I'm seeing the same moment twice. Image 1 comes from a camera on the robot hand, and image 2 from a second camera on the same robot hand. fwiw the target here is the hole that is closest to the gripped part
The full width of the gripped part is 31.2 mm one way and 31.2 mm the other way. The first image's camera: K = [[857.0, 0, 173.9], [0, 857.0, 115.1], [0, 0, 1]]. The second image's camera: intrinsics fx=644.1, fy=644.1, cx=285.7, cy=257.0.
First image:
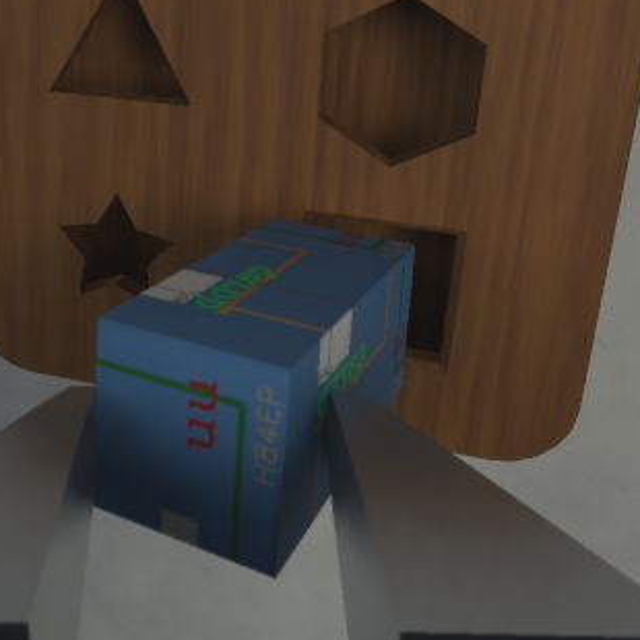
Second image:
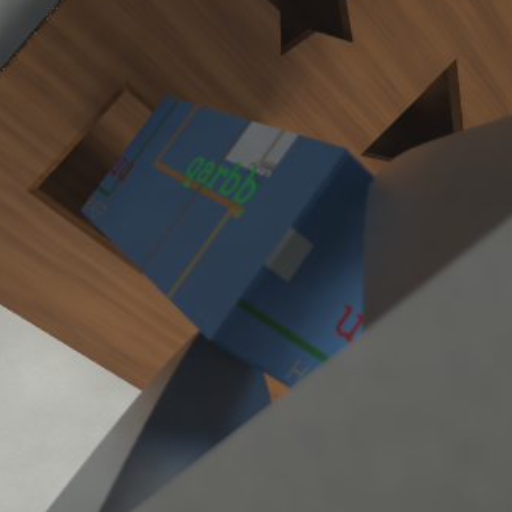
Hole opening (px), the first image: [375, 292]
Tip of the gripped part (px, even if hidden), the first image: [337, 299]
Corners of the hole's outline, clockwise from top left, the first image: [310, 217], [458, 237], [440, 367], [299, 343]
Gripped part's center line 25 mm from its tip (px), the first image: [295, 338]
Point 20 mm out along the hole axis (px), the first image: [371, 335]
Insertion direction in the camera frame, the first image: [0.26, -0.26, 0.93]
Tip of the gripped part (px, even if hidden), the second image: [174, 191]
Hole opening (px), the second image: [134, 184]
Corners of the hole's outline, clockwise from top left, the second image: [126, 91], [224, 178], [140, 266], [37, 190]
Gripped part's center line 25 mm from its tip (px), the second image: [219, 218]
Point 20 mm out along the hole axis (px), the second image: [139, 213]
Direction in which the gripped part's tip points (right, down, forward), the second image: [-0.50, -0.30, 0.81]
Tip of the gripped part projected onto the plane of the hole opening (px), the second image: [168, 172]
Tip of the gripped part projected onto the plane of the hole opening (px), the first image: [342, 270]
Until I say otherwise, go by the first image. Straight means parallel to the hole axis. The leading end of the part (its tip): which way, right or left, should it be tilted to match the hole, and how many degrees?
Left, 14.5°
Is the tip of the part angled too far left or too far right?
Too far right
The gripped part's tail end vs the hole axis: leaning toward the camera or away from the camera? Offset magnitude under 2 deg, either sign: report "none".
Toward
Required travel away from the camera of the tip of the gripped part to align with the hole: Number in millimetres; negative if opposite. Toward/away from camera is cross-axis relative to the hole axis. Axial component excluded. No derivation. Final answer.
4.1
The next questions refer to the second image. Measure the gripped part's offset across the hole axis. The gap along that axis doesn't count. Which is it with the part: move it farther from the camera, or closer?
Move it farther from the camera, 1.2 mm.
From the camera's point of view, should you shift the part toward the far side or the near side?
The far side
